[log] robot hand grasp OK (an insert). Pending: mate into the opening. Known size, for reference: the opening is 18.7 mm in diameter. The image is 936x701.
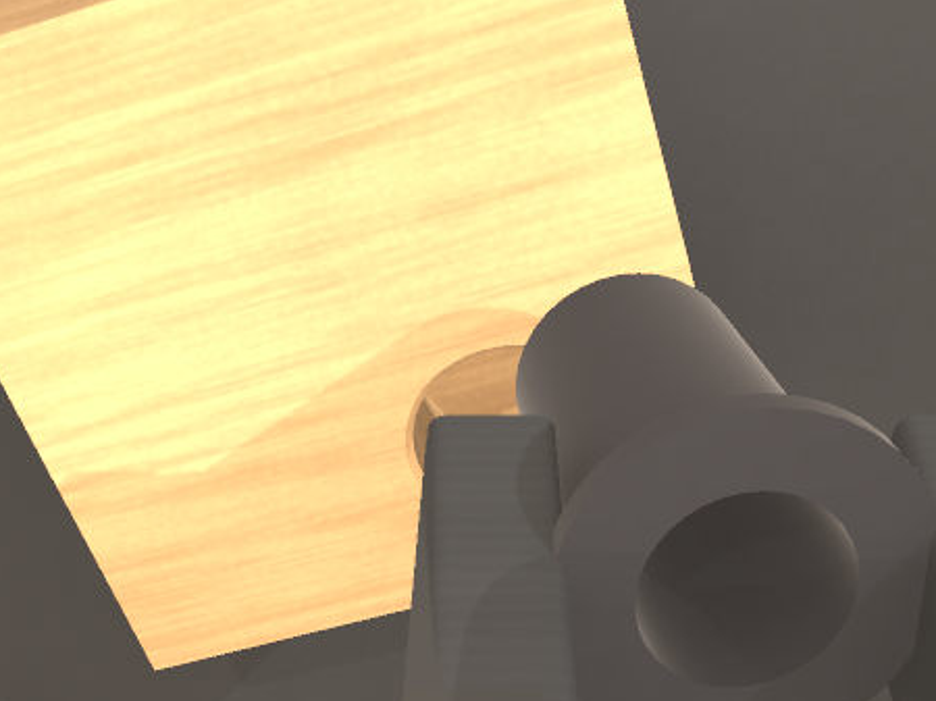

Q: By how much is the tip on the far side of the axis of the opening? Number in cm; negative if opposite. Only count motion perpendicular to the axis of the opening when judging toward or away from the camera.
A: -1.22
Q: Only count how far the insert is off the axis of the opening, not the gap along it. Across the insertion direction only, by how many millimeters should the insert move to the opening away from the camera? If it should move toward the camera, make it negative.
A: +12.2 mm
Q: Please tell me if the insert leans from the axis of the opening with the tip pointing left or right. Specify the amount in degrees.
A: 7 degrees left
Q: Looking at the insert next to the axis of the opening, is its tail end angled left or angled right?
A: right
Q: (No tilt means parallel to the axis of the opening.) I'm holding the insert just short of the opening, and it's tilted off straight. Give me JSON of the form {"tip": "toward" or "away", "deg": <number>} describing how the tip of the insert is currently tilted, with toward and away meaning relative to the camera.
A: {"tip": "away", "deg": 5}
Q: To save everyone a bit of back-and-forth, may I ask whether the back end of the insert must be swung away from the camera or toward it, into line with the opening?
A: Away
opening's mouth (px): (515,441)
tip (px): (628,380)
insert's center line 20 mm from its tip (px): (696,502)
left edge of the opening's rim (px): (414,455)
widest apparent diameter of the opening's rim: 204 px
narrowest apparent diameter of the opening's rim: 171 px
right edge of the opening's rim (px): (617,427)
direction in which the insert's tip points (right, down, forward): [-0.11, -0.40, 0.91]
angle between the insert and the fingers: 20 degrees
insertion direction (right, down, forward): [0.00, -0.50, 0.87]
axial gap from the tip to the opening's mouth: 1.23 cm
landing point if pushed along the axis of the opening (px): (612,308)
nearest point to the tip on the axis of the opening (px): (521,520)
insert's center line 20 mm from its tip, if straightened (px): (661,530)
